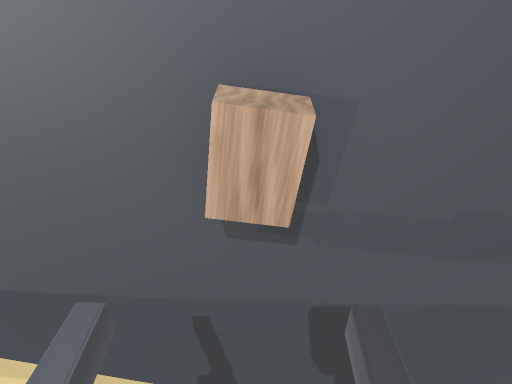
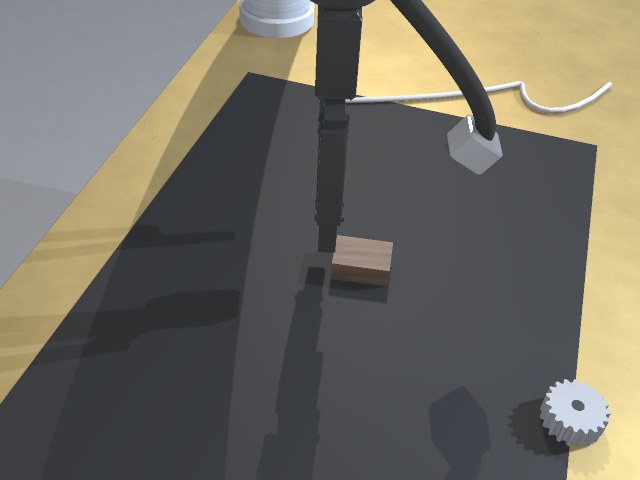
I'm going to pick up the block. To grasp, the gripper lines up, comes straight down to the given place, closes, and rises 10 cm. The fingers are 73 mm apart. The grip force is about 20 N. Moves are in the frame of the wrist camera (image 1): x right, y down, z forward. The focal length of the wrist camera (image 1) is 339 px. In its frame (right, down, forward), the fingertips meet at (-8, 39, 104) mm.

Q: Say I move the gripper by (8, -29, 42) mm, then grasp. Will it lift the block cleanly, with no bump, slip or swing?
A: No
